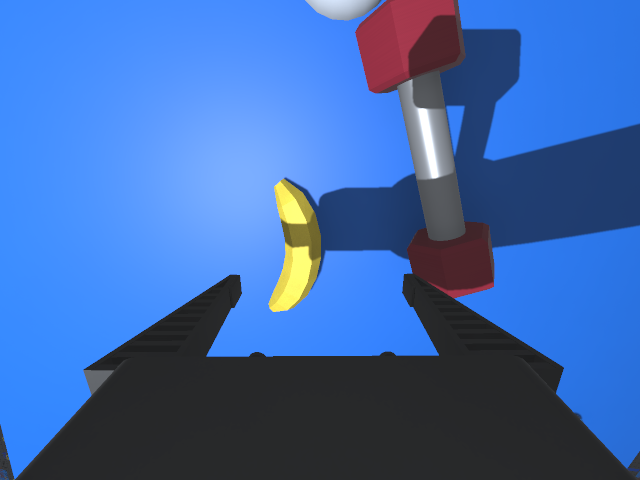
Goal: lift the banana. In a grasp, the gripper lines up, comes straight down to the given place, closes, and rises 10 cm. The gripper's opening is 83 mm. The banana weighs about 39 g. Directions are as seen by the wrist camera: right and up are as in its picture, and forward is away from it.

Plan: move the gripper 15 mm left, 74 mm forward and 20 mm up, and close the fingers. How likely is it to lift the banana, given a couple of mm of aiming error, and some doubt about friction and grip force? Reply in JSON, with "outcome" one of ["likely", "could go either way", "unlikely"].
{"outcome": "likely"}
